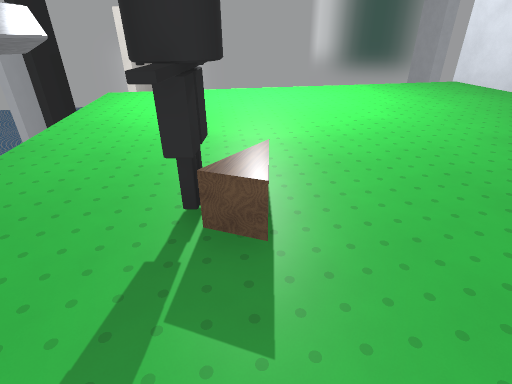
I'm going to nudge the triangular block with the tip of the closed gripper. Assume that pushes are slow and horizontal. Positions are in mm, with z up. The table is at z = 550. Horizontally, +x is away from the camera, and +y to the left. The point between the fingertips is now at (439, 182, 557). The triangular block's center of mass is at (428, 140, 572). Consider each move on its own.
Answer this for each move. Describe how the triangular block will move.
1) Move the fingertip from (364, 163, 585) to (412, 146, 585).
It slides along with almost no turn.
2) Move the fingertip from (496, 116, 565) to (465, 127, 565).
It slides along with almost no turn.
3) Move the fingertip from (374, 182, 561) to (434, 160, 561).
It slides, and turns clockwise by about 55° (seen from above).
